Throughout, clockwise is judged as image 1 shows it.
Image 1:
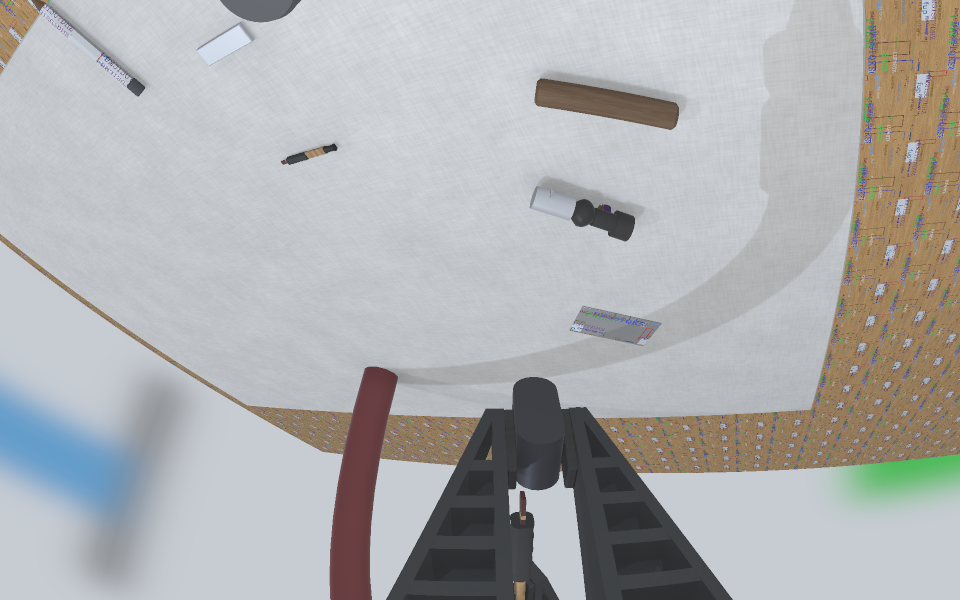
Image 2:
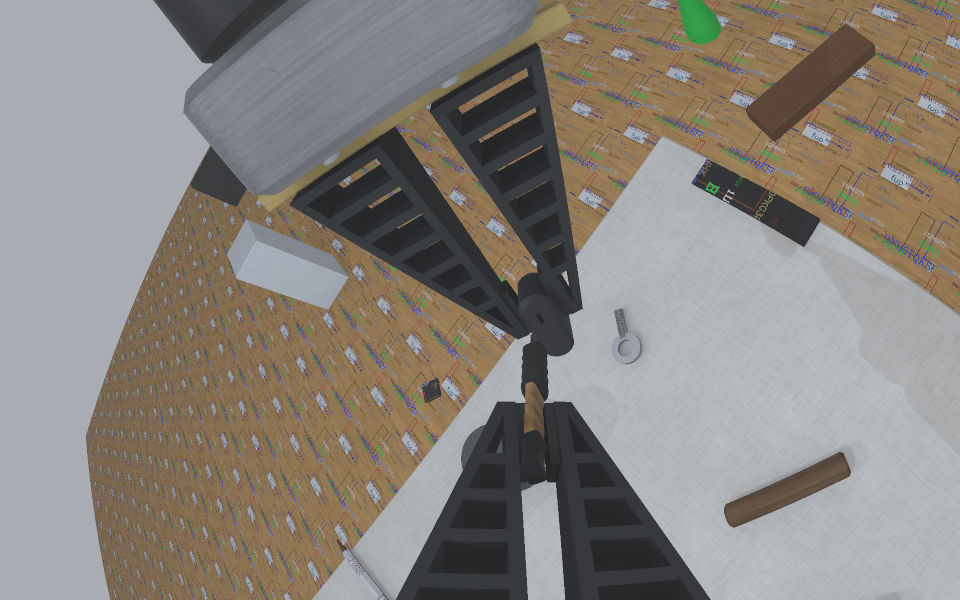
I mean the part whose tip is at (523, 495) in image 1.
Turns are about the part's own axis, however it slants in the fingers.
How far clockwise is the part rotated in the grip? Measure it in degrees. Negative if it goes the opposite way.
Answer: 28
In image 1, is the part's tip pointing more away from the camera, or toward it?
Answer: Toward
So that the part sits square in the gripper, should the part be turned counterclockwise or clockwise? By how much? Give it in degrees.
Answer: Counterclockwise, 28°
